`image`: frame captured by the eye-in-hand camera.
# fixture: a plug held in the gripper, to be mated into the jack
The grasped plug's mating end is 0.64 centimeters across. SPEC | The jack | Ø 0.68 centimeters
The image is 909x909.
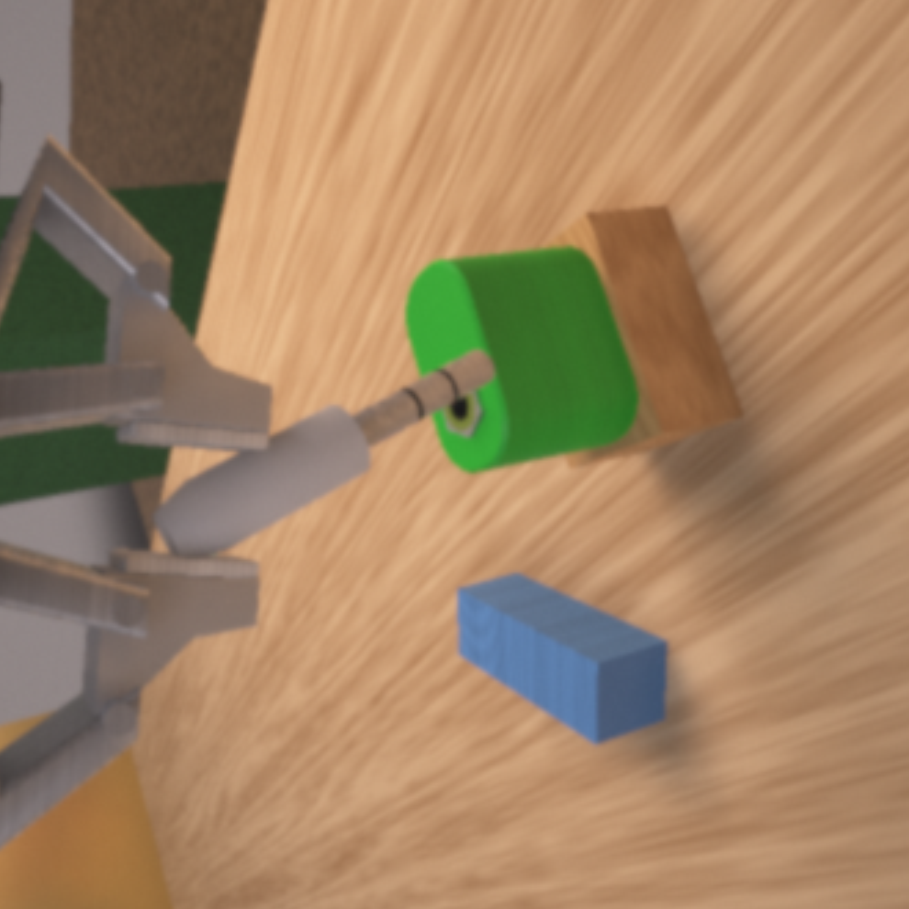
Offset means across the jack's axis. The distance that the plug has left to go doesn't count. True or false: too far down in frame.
False
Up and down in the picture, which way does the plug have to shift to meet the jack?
Down
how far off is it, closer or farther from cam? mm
closer, 21.6 mm
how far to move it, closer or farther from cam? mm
farther, 21.6 mm
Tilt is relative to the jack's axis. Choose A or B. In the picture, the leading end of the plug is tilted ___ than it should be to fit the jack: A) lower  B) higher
B
